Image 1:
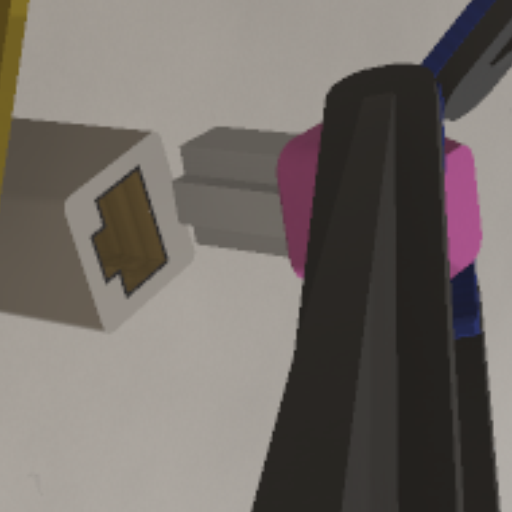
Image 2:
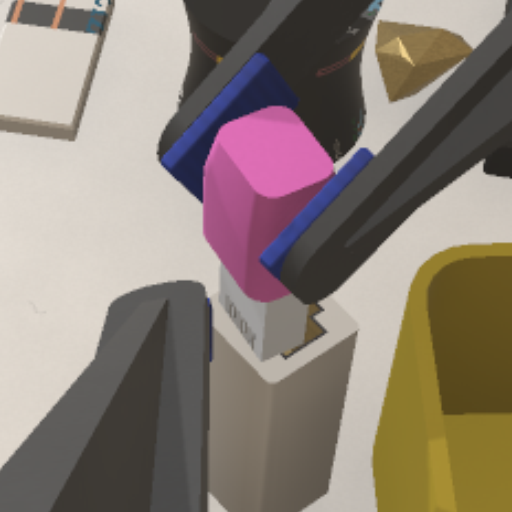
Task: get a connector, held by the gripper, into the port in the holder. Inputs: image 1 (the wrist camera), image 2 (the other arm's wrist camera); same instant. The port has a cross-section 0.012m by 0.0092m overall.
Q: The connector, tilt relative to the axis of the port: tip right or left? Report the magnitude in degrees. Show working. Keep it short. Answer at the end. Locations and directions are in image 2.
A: Tip at (260, 323)
30 mm back along its center line: (274, 164)
If it were straight, that would be at (274, 164)
The difference has a component of 0.0 px right
At about 8.57 px/mm, that's 0.0 / 8.57 = 0.0 mm
Its tail end leans asin(0.0 / 30) = 0° that way
=> 0 deg
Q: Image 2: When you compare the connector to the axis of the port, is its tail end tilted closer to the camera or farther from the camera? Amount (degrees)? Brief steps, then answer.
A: Tip at (260, 323)
30 mm back along its center line: (274, 164)
If it were straight, that would be at (274, 164)
The difference has a component of 0.0 px closer to the camera
At about 6.41 px/mm, that's 0.0 / 6.41 = 0.0 mm
Its tail end leans asin(0.0 / 30) = 0° that way
=> 0 deg
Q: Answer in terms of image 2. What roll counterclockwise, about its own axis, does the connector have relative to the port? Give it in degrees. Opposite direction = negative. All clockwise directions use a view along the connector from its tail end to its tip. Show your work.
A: Across its tip, its midline runs from (232, 335) to (288, 311)
Matched to the port, that would run from (235, 339) to (285, 307)
So it's rolled about 9° clockwise
=> -9
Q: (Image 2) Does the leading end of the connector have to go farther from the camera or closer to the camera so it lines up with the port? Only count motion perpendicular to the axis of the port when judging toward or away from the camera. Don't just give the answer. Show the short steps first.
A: Image 2: tip at (260, 323), port at (277, 316)
Image 1: tip at (204, 184), port at (132, 231)
Let g be the gap along the axis, d the offset away from image 2's camera, and s the offset to the right in image 2
s ≈ -2.3 mm
In image 2 it looks -1.1 mm out along the axis: 0.62 g + 0.79 d + 0.01 s = -1.1
In image 1 it looks 7.1 mm out along the axis: 0.75 g - 0.08 d - 0.65 s = 7.1
Solving: g = 6.8 mm, d = -6.7 mm
=> Farther
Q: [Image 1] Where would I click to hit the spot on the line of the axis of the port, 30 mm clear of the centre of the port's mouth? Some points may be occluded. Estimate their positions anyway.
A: (354, 263)
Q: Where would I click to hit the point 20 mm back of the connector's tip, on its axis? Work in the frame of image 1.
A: (353, 202)
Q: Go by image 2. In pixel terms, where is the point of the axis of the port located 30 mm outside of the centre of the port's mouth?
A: (293, 165)
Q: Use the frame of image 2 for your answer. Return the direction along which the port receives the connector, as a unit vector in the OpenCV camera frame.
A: [-0.03, 0.47, 0.88]
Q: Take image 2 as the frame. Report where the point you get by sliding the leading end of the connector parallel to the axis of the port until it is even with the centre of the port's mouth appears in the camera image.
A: (258, 352)
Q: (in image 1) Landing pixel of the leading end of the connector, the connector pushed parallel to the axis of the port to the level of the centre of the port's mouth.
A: (159, 179)
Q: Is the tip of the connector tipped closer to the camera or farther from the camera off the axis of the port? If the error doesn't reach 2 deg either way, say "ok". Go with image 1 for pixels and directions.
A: ok
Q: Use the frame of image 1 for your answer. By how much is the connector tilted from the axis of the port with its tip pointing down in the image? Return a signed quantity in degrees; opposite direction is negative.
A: 0
